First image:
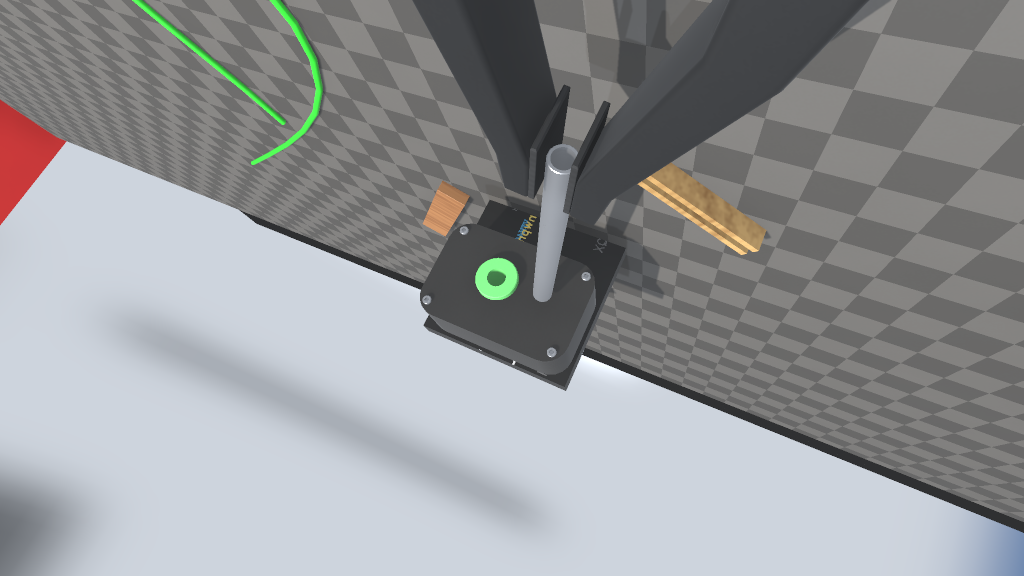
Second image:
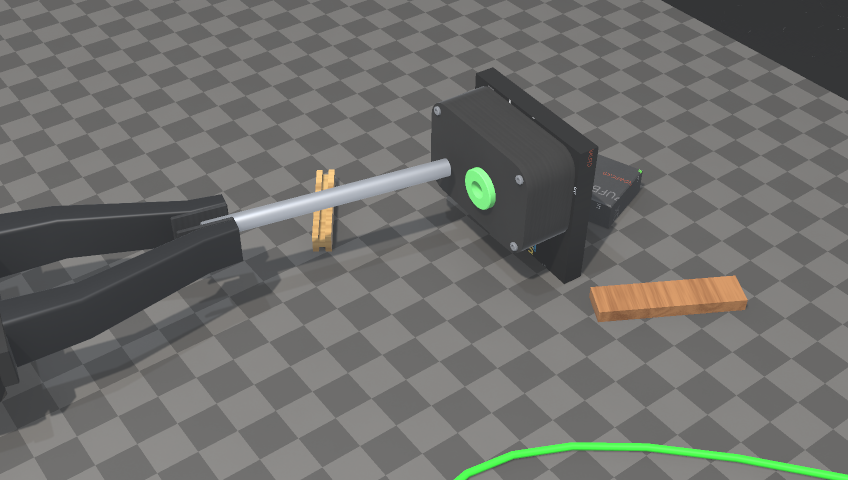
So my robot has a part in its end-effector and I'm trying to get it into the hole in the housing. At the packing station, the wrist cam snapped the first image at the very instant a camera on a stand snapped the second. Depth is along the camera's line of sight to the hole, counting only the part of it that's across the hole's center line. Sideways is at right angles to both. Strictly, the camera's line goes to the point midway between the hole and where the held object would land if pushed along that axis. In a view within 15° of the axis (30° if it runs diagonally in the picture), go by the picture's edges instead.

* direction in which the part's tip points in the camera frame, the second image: [0.91, -0.26, 0.32]
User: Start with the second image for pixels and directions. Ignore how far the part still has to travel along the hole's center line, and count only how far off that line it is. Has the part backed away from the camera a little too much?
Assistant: Yes
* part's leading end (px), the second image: (447, 167)
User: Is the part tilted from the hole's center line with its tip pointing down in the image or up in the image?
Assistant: down
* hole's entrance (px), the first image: (496, 277)
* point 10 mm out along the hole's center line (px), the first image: (492, 268)
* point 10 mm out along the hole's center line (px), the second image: (458, 197)
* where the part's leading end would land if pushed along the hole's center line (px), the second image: (448, 166)
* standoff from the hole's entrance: 0.001 m
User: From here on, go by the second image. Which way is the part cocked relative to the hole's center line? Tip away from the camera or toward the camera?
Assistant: toward
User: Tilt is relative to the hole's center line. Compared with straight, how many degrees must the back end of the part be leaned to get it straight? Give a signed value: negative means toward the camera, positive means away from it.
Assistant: -7°
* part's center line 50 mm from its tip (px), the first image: (548, 253)
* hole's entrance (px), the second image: (477, 189)
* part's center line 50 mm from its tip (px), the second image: (347, 193)
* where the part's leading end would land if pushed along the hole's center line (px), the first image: (542, 293)
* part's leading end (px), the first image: (542, 292)
